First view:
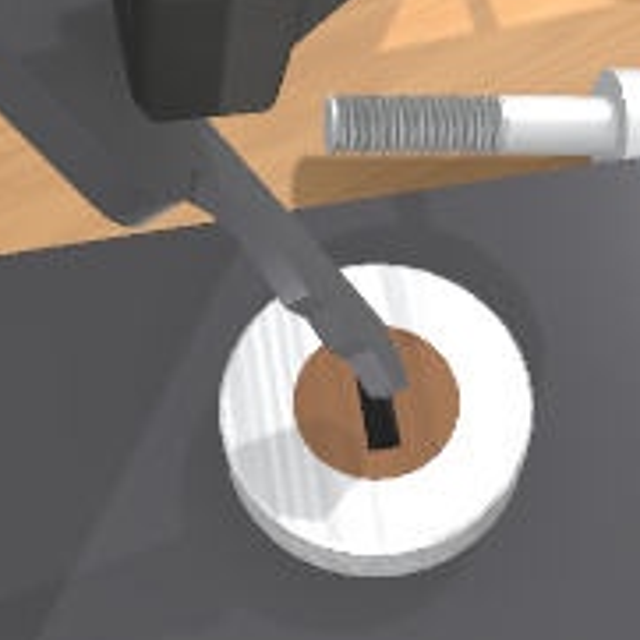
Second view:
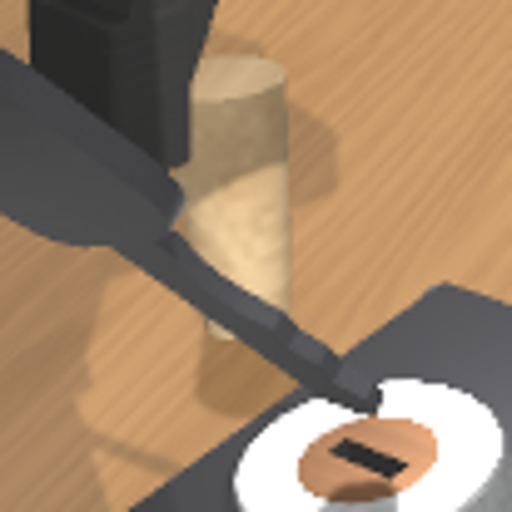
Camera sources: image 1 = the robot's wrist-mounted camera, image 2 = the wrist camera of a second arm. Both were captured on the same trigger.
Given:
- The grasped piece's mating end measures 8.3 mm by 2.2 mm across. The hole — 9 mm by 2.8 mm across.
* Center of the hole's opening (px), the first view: (376,401)
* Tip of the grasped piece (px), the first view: (395,381)
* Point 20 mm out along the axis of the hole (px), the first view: (379,292)
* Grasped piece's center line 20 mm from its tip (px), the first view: (257,227)
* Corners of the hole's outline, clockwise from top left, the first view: (351,356), (383,351), (401,446), (368,452)
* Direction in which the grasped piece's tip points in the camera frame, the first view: [0.62, 0.61, 0.50]
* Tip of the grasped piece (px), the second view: (373,406)
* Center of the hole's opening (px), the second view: (368,458)
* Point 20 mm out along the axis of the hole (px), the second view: (326,287)
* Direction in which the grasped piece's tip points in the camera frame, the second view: [0.68, 0.49, 0.54]
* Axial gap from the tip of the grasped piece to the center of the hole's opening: 5.9 mm
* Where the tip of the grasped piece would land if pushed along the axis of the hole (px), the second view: (385,455)
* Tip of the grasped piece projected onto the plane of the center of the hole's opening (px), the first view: (393,410)
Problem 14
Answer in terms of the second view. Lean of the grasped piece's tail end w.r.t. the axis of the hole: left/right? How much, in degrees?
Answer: Left, 35 degrees
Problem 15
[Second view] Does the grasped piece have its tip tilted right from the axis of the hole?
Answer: Yes
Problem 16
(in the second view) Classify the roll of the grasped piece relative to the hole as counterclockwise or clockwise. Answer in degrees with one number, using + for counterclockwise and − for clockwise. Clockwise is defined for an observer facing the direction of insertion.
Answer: 2
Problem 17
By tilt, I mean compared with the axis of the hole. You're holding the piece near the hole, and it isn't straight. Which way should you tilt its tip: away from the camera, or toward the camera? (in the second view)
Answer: toward
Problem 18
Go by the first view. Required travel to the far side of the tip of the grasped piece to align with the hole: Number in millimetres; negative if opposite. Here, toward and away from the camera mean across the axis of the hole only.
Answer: 0.8
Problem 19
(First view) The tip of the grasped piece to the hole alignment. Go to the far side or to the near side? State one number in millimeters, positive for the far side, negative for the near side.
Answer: 0.8
